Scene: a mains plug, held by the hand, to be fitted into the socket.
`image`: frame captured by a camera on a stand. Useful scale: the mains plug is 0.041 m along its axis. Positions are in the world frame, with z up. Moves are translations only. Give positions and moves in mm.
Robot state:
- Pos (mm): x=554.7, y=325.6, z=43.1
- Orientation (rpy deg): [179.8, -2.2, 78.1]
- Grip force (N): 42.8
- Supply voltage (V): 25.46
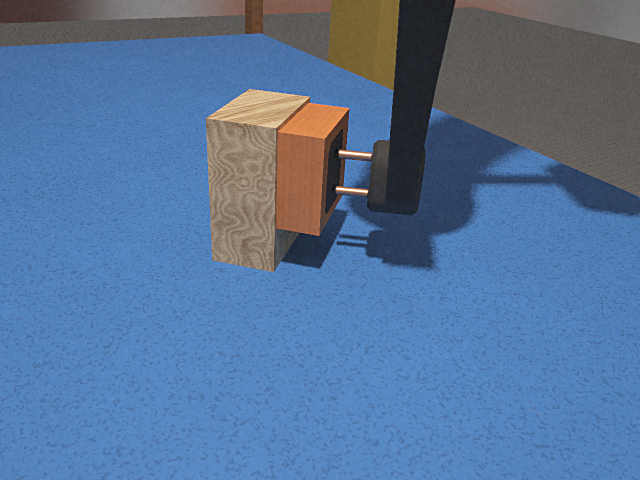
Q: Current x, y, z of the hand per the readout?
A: x=554.7, y=325.6, z=43.1
